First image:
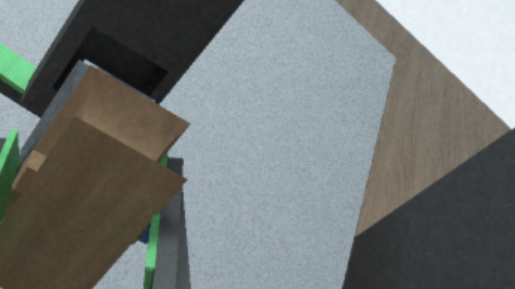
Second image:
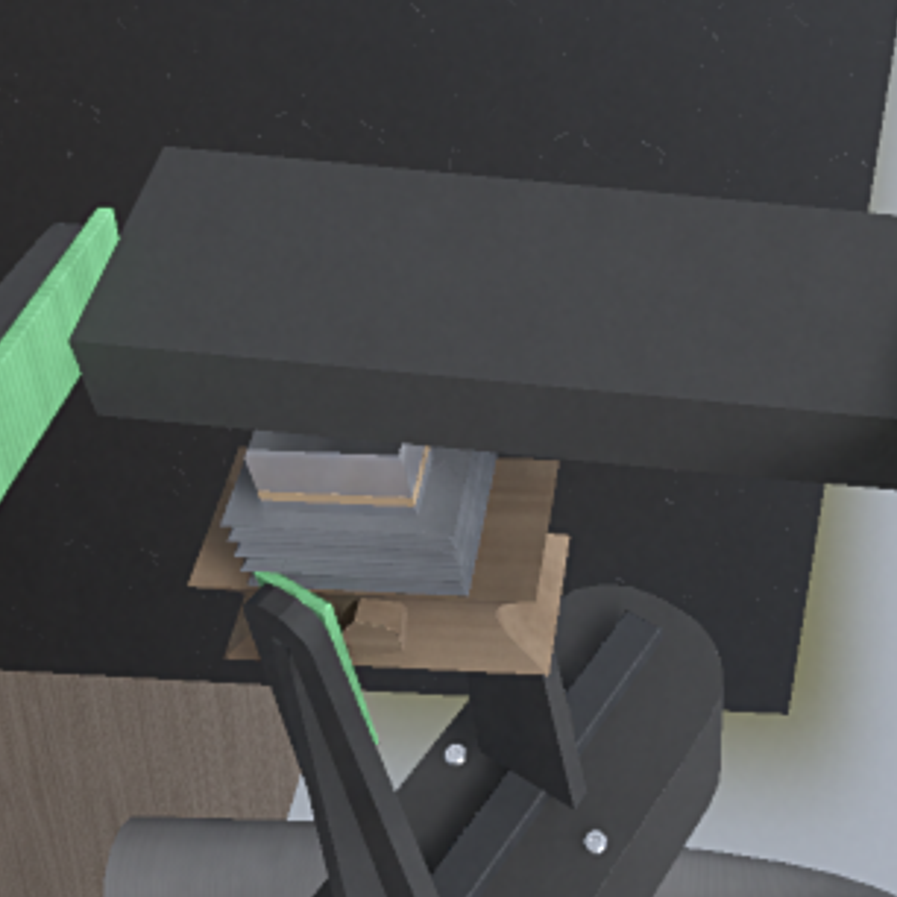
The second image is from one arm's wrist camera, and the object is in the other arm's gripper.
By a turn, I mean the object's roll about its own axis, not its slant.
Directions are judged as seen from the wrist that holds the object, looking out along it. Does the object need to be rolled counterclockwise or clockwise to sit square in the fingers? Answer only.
Counterclockwise
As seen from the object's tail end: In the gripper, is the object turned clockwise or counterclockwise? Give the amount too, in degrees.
Clockwise, 28 deg
